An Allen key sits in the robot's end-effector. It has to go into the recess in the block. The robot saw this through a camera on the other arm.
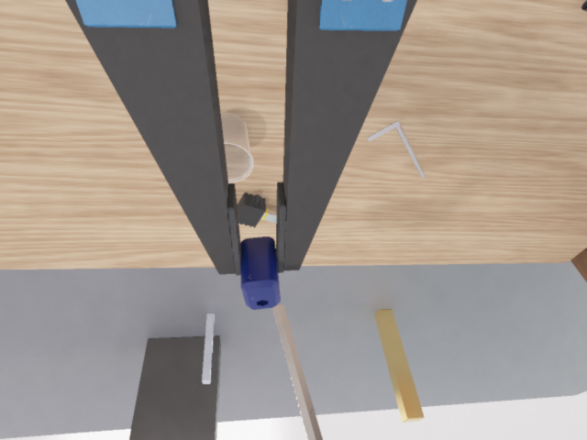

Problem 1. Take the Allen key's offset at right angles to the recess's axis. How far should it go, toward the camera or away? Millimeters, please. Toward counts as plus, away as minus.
-6.9 mm
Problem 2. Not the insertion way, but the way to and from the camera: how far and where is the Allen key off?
6.9 mm too close to the camera
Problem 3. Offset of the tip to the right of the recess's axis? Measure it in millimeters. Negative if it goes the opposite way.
5.8
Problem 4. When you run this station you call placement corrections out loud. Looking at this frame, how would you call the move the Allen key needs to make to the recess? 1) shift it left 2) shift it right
1
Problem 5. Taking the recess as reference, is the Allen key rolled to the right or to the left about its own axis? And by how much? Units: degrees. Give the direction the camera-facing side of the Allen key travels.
Hard to tell from this view: probably between 21.0° left and 15.0° right. A closer look or another angle would help.
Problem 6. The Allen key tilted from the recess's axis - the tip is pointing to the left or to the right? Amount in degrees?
Left, 10.0°
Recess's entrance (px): [262, 303]
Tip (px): [278, 307]
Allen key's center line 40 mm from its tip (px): [312, 429]
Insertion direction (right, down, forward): [-0.10, -0.76, 0.65]
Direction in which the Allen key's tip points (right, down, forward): [-0.27, -0.73, 0.63]
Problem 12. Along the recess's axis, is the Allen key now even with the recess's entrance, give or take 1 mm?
No
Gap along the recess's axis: 5.7 mm
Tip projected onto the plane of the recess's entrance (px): [277, 293]
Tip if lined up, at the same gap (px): [263, 316]
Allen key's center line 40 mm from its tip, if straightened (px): [288, 434]
